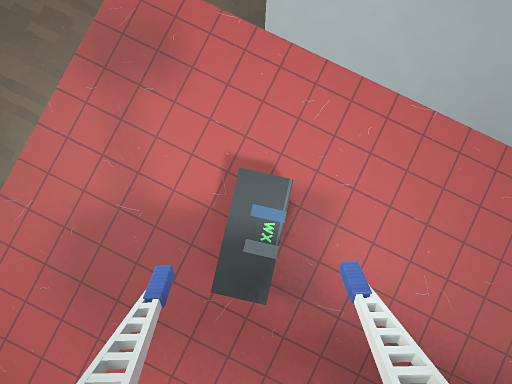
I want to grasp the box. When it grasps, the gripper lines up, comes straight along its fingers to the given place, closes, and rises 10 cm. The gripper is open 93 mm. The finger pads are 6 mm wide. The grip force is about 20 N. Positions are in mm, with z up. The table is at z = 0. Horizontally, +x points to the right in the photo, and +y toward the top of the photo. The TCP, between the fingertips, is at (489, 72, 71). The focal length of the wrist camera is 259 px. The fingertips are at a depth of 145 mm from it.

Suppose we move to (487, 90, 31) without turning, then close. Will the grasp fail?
No.
